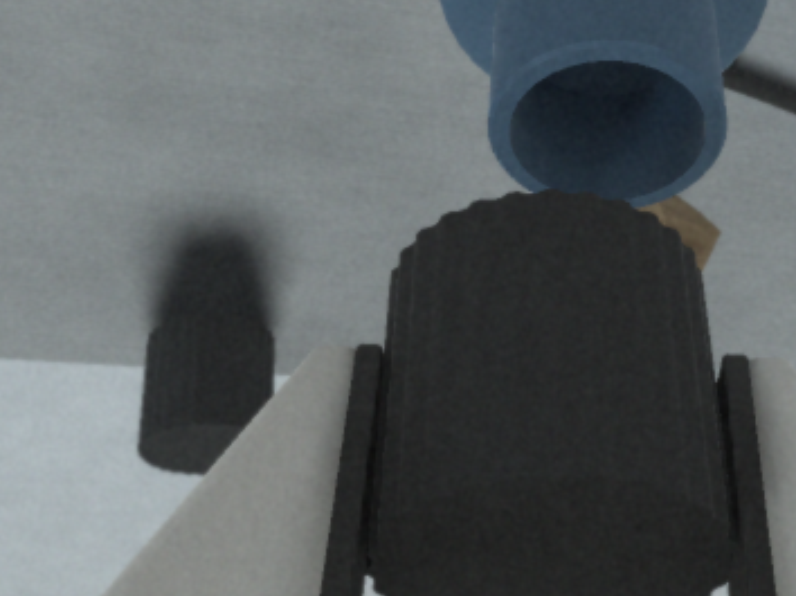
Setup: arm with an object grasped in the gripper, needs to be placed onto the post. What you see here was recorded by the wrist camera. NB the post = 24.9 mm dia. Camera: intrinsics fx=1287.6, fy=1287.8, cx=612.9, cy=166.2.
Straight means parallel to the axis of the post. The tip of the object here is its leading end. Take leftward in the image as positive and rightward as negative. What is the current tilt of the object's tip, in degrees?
2°

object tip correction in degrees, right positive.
2

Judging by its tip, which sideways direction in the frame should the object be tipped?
Right

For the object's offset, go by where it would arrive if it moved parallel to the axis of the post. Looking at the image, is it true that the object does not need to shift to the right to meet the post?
No

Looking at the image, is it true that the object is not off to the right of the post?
Yes

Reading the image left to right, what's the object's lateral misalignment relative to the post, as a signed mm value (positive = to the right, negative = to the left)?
-6 mm

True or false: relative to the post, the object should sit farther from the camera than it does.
False
